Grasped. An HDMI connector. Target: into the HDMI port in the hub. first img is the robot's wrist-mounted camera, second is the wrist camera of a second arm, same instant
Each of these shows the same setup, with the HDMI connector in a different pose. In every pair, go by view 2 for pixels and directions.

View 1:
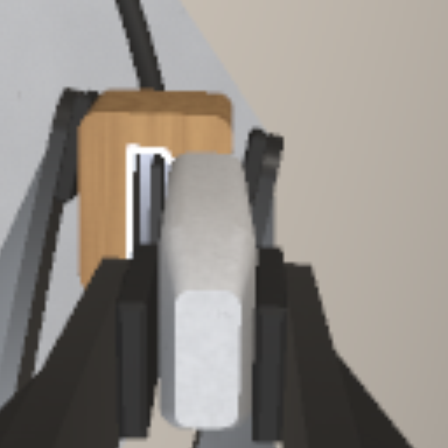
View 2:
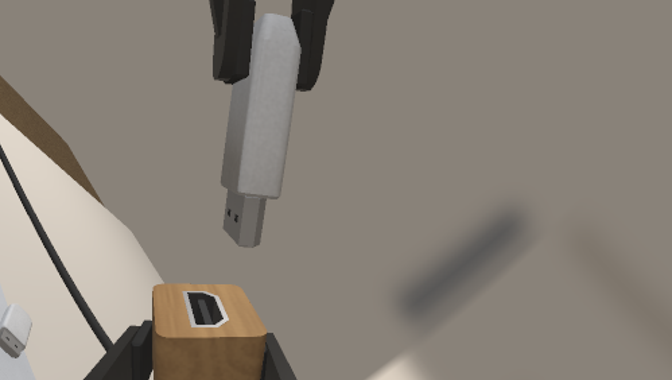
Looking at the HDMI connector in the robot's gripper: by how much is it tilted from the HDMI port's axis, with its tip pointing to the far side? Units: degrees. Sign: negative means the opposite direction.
-1

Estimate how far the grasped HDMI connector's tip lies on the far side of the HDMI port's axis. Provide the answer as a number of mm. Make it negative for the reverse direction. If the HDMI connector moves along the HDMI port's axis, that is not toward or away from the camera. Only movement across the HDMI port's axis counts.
5

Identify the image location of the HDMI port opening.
(205, 307)

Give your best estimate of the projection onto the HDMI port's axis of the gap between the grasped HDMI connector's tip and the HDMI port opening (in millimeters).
13

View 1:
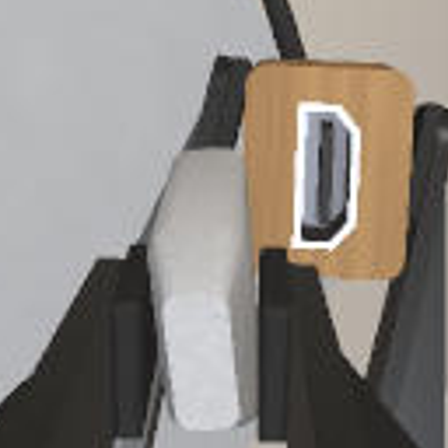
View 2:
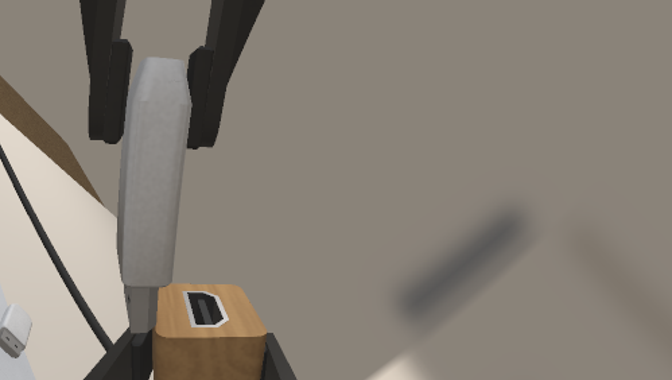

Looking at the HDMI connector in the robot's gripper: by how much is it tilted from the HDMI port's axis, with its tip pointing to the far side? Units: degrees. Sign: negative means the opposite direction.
6

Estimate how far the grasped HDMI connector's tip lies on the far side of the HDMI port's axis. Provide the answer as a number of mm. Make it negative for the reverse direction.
-5

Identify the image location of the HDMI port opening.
(205, 307)

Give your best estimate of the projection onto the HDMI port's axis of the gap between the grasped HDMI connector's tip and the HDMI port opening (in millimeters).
1

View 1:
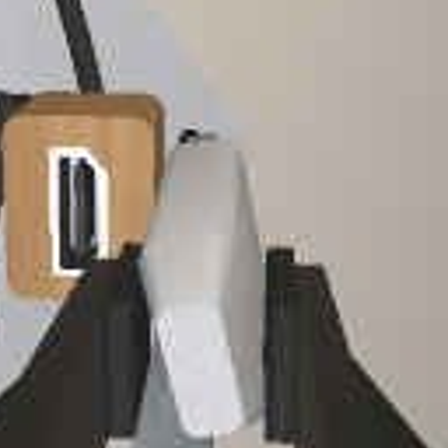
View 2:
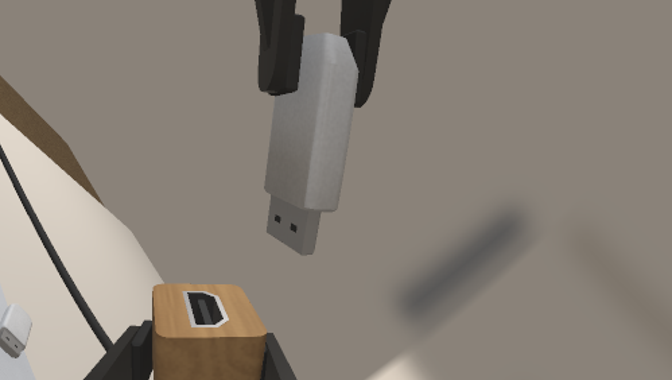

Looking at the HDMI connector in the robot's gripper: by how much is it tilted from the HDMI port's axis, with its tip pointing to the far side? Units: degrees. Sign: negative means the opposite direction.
4

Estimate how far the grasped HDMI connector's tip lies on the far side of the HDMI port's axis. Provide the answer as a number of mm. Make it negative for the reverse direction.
11

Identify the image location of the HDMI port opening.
(205, 307)

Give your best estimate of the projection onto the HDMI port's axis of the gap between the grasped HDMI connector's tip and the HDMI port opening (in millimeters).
11

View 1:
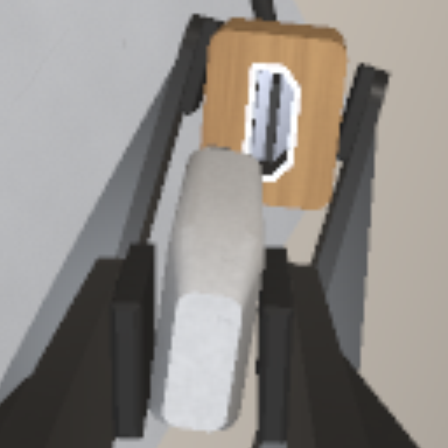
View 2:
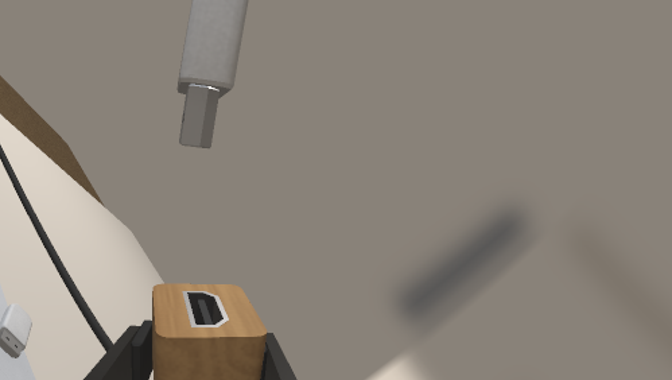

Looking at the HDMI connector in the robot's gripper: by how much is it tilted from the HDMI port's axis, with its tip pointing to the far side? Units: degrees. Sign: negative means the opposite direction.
0

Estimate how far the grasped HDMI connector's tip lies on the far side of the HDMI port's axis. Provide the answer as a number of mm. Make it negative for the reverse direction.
-4

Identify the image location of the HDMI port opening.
(205, 307)

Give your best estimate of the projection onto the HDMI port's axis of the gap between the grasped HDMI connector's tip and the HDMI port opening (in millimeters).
29

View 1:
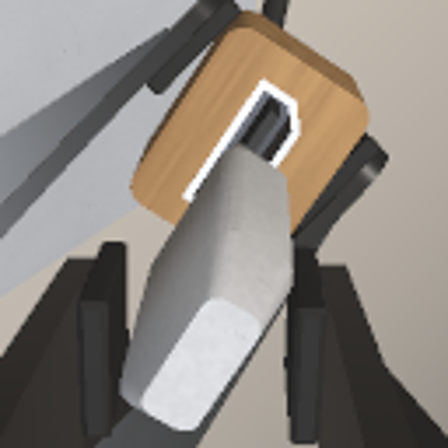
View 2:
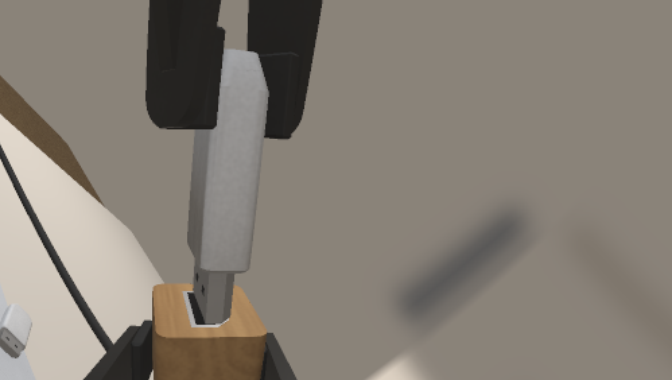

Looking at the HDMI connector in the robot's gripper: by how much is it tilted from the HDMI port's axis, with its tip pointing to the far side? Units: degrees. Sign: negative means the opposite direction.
0

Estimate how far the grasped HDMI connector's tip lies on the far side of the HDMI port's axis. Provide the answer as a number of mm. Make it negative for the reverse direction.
-5

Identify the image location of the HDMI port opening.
(205, 307)

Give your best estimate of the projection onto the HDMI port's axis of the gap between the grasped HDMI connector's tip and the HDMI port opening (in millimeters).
3
